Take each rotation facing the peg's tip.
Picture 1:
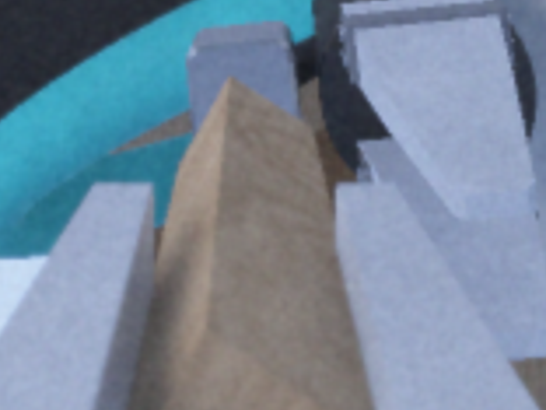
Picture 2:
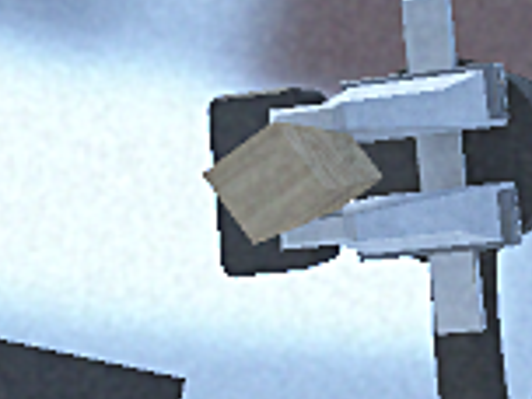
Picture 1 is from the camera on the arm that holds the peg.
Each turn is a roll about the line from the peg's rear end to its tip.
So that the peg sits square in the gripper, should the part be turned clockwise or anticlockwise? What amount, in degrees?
31° clockwise

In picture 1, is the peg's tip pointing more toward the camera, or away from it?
away
